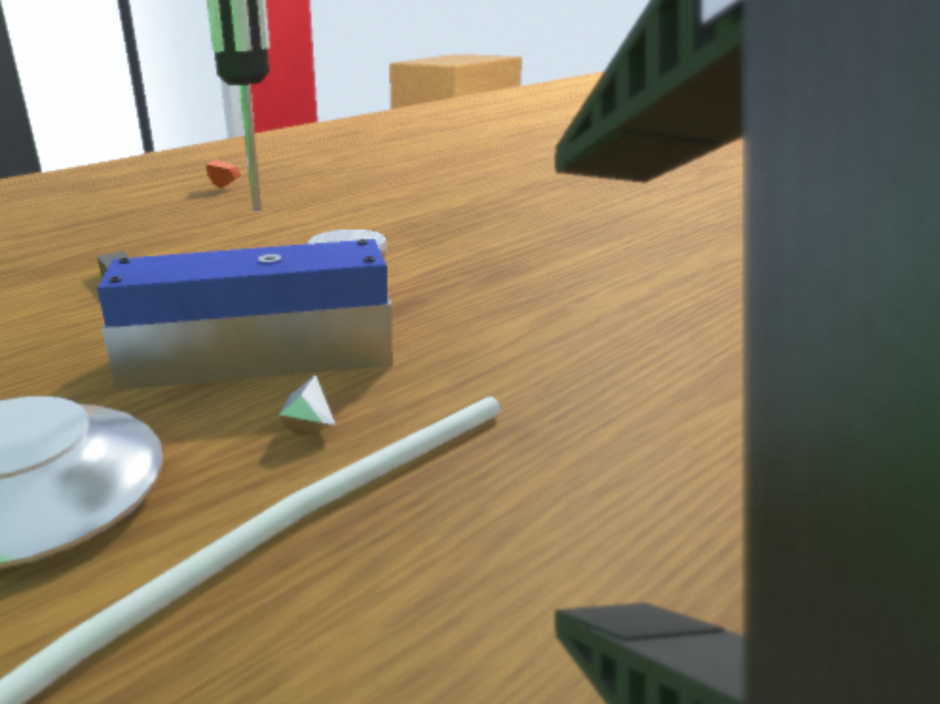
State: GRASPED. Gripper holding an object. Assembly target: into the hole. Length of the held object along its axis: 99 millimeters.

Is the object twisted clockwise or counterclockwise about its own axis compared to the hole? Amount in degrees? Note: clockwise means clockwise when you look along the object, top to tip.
Can't tell exactly from this view: somewhere between 21 degrees clockwise and 63 degrees counterclockwise. I'd look again from closer, or from another side.

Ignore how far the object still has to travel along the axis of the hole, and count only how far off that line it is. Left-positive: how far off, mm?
2.6 mm

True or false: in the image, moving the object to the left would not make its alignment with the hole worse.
False

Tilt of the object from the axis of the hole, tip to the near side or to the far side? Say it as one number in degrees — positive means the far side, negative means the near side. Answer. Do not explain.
0

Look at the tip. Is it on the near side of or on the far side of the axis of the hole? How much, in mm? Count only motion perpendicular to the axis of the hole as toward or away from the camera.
Hard to tell from this view: probably between 6.0 mm to the near side and 4.0 mm to the far side. A closer look or another angle would help.

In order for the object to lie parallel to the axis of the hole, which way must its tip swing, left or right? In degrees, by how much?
0 degrees

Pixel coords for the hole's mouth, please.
(269, 258)

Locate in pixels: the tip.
(257, 209)

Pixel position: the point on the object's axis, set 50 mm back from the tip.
(241, 51)

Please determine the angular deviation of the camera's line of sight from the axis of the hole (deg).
73 degrees

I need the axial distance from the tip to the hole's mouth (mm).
16.8 mm

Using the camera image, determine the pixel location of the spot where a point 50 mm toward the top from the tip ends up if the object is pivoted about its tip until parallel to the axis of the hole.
(240, 51)

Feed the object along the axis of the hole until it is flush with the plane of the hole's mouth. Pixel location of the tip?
(262, 256)

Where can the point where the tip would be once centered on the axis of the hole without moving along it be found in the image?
(264, 210)
